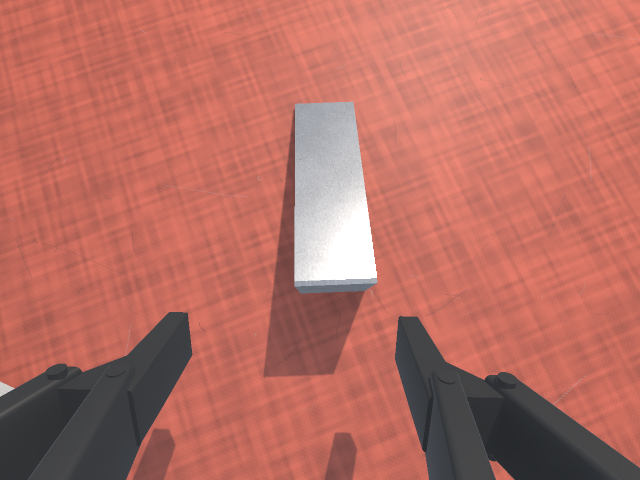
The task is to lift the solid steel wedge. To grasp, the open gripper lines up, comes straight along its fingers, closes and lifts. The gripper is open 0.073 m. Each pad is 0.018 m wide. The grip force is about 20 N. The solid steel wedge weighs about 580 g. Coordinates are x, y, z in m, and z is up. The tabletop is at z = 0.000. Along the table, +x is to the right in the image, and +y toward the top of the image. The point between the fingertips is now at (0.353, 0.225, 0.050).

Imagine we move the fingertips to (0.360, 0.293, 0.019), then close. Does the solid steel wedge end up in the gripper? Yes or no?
Yes

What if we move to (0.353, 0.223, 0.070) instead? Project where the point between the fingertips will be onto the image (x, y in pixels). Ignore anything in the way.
(287, 348)

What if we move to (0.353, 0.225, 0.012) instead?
(299, 332)

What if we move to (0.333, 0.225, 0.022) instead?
(251, 333)

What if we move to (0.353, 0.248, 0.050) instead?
(294, 271)

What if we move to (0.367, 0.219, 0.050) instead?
(334, 353)

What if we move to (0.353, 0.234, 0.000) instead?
(301, 312)

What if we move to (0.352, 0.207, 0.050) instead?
(288, 390)
